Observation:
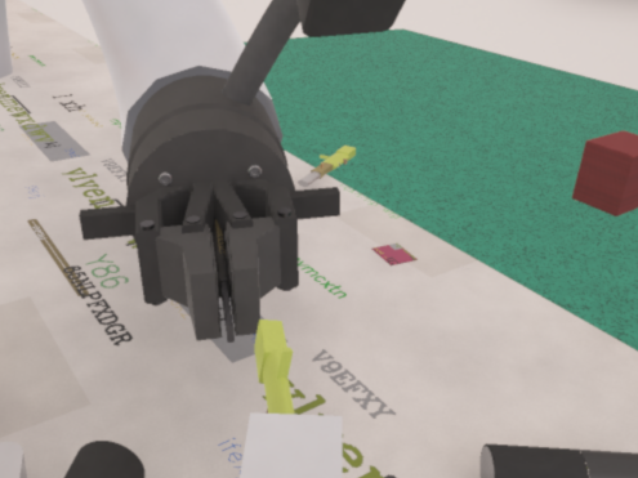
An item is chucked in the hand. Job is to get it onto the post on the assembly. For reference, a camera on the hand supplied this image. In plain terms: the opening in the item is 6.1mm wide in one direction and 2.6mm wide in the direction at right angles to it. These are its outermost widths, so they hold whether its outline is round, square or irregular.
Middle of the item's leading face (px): (267, 334)
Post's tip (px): (230, 334)
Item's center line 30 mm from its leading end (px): (280, 408)
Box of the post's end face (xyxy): [226, 325, 234, 343]
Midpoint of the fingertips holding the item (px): (296, 447)
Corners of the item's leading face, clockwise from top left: (259, 318), (282, 320), (276, 349), (253, 348)
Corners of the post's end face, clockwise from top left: (226, 326), (233, 325), (234, 342), (227, 343)
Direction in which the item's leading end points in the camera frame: [-0.13, -0.41, 0.90]
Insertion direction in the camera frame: [-0.16, -0.42, 0.89]
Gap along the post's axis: 2.2 mm
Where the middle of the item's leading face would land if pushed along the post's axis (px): (266, 329)
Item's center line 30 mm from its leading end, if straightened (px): (284, 409)
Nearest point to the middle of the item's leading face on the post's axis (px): (231, 339)
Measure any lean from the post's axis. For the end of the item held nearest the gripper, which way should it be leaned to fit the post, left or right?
right
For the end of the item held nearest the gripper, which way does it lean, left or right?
left
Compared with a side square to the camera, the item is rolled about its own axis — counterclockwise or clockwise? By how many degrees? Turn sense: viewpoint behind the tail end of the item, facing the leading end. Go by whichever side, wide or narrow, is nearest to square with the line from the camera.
Clockwise, 17 degrees
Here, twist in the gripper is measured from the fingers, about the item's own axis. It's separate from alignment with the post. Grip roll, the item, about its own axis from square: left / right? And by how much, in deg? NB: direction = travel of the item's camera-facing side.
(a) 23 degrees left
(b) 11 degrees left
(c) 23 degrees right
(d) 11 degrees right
d
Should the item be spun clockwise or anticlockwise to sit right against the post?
anticlockwise
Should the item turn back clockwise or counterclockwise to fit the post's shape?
counterclockwise
